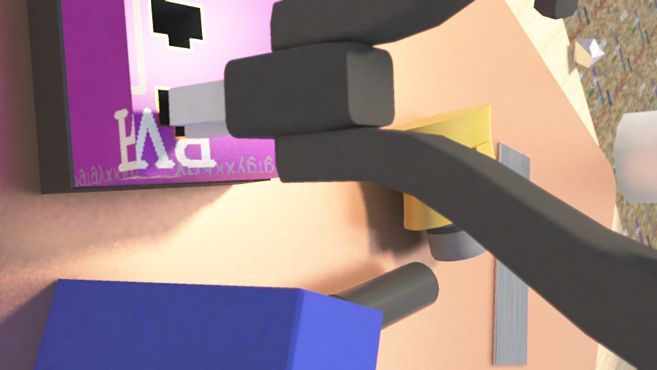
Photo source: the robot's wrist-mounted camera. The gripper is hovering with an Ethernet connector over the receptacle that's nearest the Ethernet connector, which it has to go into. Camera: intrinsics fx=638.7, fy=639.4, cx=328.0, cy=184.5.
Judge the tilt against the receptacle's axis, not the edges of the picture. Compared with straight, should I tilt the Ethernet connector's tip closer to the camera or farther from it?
Farther from the camera.
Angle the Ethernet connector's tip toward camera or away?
away
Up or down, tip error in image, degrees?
Up 5°
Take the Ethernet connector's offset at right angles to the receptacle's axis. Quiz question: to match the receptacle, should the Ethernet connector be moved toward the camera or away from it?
Away from it
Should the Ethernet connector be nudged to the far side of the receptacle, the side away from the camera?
Yes
